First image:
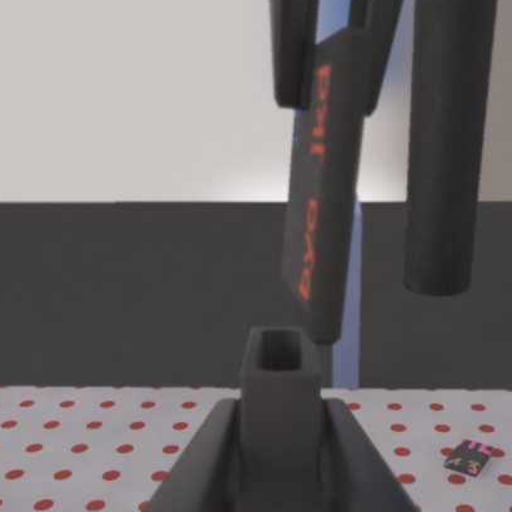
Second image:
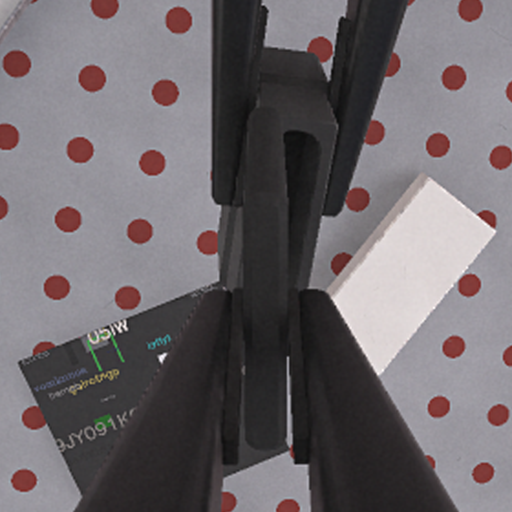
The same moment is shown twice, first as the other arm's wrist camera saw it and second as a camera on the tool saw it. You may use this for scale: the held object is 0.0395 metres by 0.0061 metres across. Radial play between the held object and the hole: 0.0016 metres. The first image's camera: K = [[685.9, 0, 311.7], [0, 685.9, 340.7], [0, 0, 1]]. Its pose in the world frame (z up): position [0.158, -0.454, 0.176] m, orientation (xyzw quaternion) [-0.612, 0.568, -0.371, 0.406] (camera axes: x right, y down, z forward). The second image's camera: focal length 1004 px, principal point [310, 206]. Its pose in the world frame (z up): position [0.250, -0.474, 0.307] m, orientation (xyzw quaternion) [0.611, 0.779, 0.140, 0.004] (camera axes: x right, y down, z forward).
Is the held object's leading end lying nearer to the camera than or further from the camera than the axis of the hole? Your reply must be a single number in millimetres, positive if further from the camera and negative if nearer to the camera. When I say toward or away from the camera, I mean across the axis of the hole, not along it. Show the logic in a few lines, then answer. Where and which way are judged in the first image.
The first image: leading end at [305, 318], hole at [281, 346]
The second image: leading end at [265, 209], hole at [281, 232]
Let g be the gap along the axis, d the offset away from the first image's camera, and s the offset to the right in the first image
s ≈ 5.1 mm
In the first image it looks 5.8 mm out along the axis: 0.98 g + 0.21 d = 5.8
In the second image it looks -4.9 mm out along the axis: 0.45 g + 0.84 d - 0.3 s = -4.9
Solving: g = 7.7 mm, d = -8.1 mm
Answer: -8.1

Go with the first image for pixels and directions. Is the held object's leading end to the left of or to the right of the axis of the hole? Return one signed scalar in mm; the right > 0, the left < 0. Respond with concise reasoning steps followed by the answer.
Leading end at [305, 318], hole at [281, 346]
Gap along the axis ≈ 7.6 mm
Pushed straight in, it lands at [305, 355]
Its miss has a component of 24.7 px to the right
Scale that way ≈ 4.8 px/mm
Offset = 24.7 / 4.8 = 5.1 mm
Answer: 5.1

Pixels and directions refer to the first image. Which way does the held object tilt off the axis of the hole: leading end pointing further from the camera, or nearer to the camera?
Further

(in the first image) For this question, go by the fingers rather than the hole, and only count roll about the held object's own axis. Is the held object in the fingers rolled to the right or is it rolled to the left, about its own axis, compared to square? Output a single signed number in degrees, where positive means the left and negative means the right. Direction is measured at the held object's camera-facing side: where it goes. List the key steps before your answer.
Across its leading end, its midline runs from [297, 317] to [314, 318]
Square in the fingers, that would run from [297, 317] to [314, 318]
So it's rolled about 0°
Answer: 0

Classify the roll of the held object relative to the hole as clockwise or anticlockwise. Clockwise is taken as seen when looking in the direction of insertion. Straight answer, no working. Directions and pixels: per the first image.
Anticlockwise

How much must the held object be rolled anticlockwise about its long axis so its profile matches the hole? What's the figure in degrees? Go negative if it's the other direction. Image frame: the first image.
-8

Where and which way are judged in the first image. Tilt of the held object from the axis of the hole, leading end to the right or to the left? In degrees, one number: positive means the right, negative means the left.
-5

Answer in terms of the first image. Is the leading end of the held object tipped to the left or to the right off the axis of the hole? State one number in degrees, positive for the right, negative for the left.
-5
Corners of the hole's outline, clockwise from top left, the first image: [262, 328], [300, 328], [306, 370], [255, 370]
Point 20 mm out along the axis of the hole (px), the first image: [281, 252]
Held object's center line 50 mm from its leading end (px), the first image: [331, 50]
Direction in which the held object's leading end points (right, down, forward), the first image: [-0.09, 0.96, 0.28]
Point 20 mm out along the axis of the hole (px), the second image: [291, 281]
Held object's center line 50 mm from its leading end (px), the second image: [265, 326]
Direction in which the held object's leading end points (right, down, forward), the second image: [-0.04, -0.32, 0.94]
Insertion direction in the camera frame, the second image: [-0.11, -0.41, 0.90]
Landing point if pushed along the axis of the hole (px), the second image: [262, 192]
